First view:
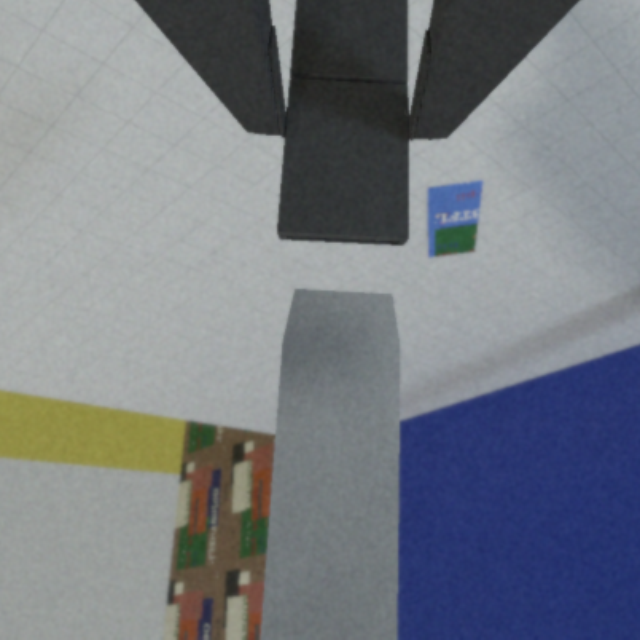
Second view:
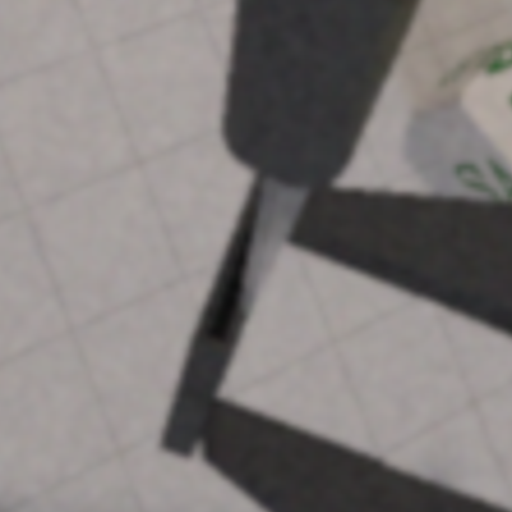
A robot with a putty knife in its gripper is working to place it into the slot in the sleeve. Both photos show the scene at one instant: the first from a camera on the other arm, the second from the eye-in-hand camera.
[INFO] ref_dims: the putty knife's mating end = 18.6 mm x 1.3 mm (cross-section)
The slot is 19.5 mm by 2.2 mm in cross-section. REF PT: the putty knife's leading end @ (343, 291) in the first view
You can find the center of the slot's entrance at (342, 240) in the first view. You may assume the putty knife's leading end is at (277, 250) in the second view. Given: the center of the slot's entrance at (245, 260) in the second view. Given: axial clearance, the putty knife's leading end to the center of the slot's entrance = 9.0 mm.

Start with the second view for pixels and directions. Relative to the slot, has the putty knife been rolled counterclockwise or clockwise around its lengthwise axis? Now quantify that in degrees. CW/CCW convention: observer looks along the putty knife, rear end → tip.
4.4° clockwise

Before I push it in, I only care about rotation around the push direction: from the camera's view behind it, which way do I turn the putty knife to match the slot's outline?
Counterclockwise

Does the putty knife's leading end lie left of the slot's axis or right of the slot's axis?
Right

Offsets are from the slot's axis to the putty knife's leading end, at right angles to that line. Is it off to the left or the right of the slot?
right

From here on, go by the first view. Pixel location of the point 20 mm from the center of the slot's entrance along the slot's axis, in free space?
(337, 364)

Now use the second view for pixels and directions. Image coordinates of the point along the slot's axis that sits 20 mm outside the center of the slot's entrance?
(265, 205)

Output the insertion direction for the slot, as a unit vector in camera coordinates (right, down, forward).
[-0.16, 0.49, 0.86]

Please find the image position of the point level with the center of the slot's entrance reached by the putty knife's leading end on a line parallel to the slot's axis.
(268, 273)

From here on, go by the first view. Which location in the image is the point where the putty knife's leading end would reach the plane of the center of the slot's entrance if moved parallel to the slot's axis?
(345, 236)
